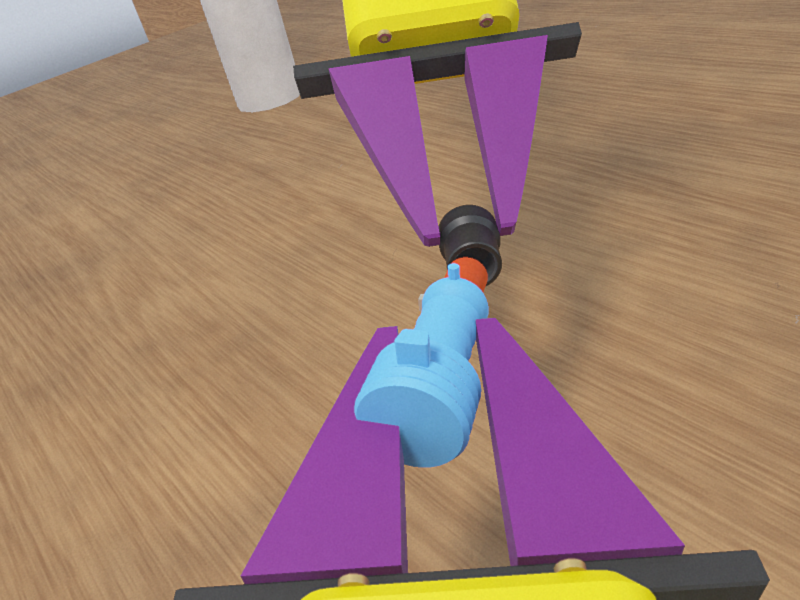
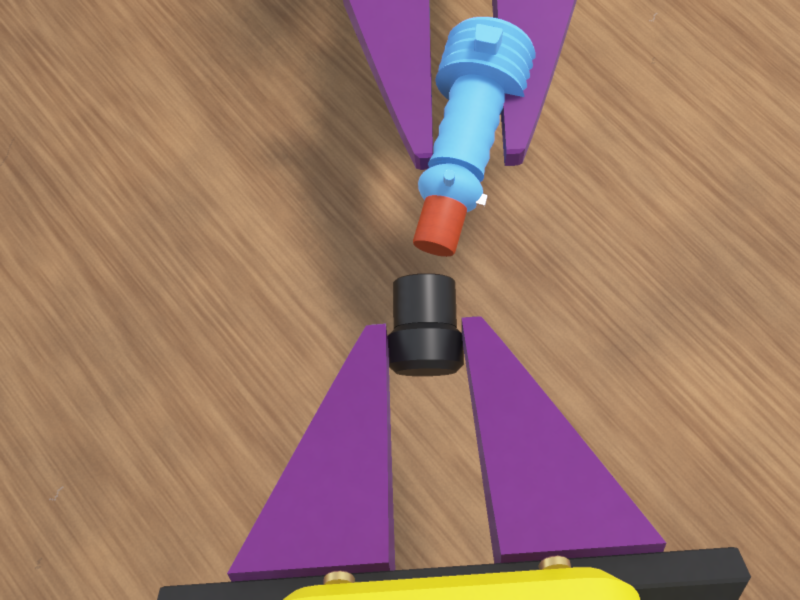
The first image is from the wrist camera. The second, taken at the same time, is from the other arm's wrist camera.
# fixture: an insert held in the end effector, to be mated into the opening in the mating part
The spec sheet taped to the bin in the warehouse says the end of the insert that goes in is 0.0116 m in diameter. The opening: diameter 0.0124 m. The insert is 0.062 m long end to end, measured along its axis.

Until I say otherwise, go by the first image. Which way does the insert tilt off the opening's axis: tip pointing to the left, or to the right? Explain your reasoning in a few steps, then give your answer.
Tip at [467, 274]
50 mm back along its center line: [423, 390]
If it were straight, that would be at [489, 393]
The difference has a component of 64.9 px to the left
At about 4.52 px/mm, that's 64.9 / 4.52 = 14.4 mm
Its back end leans asin(14.4 / 50) = 17° that way, so its tip points to the right
So: Right
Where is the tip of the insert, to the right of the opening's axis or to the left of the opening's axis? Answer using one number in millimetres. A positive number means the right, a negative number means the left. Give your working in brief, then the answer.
Tip at [467, 274], opening at [474, 266]
Gap along the axis ≈ 8.1 mm
Pushed straight in, it lands at [465, 259]
Its miss has a component of 8.0 px to the left
Scale that way ≈ 3.41 px/mm
Offset = 8.0 / 3.41 = 2.3 mm
So: -2.3
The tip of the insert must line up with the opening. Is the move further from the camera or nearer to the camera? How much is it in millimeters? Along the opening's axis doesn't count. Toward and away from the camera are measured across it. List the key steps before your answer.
The first image: tip at [467, 274], opening at [474, 266]
The second image: tip at [433, 248], opening at [424, 281]
Let g be the gap along the axis, d the offset away from the first image's camera, and s the offset to the right in the first image
s ≈ -2.3 mm
In the first image it looks 1.7 mm out along the axis: 0.53 g + 0.85 d + 0.01 s = 1.7
In the second image it looks 8.6 mm out along the axis: 0.96 g - 0.27 d + 0.02 s = 8.6
Solving: g = 8.1 mm, d = -3.1 mm
So: Further, 3.1 mm
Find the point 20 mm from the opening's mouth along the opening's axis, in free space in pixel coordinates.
[482, 304]
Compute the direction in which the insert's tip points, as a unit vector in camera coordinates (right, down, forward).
[0.28, -0.55, 0.79]
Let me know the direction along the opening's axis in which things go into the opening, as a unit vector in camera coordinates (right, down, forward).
[-0.01, -0.56, 0.83]
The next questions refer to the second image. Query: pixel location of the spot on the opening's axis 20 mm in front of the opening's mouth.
[422, 210]
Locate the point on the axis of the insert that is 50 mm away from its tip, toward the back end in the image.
[481, 81]
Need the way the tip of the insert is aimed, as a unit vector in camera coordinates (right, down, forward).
[-0.28, 0.94, -0.20]
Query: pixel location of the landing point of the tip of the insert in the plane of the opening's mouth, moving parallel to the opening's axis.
[434, 278]
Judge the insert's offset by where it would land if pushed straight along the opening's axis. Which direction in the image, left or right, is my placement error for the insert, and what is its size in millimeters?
Right, 2.6 mm
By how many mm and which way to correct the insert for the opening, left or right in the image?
2.6 mm left
